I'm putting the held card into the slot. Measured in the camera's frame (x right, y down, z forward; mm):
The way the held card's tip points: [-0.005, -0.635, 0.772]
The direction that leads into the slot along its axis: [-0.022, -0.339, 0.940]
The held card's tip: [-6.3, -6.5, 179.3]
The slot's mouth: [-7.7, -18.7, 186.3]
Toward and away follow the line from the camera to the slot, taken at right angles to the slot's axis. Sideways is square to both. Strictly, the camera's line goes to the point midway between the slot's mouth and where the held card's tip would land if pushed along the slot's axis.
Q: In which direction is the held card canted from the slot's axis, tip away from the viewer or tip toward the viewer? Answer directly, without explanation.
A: Toward

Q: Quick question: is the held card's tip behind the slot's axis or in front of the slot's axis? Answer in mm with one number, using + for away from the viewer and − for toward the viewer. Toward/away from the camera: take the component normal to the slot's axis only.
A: 9.0

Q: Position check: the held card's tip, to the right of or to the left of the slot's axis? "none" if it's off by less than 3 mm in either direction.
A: none
